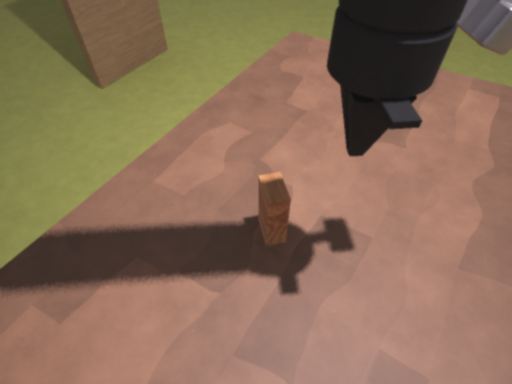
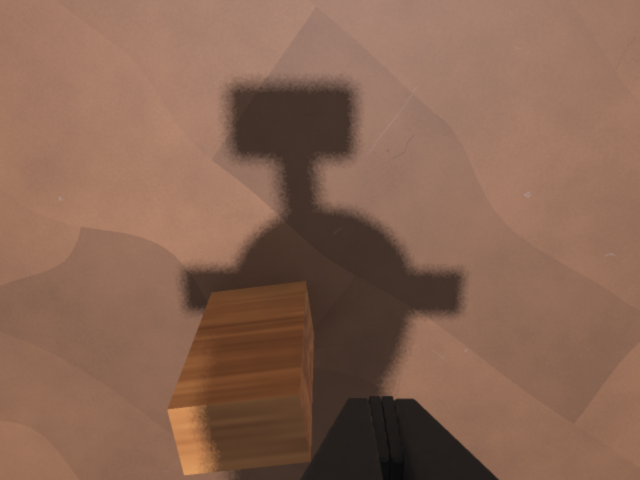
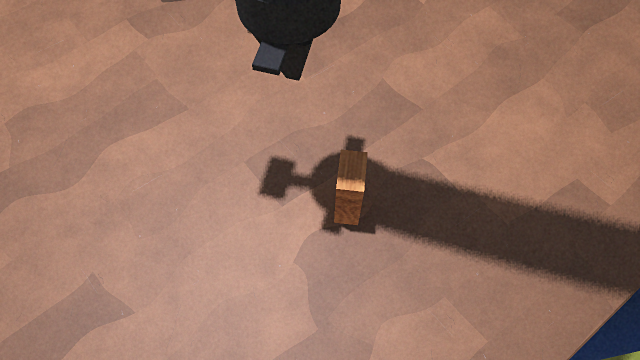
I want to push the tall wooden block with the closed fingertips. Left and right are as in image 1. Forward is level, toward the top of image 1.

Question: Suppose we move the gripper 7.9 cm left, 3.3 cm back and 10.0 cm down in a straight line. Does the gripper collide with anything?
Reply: No.
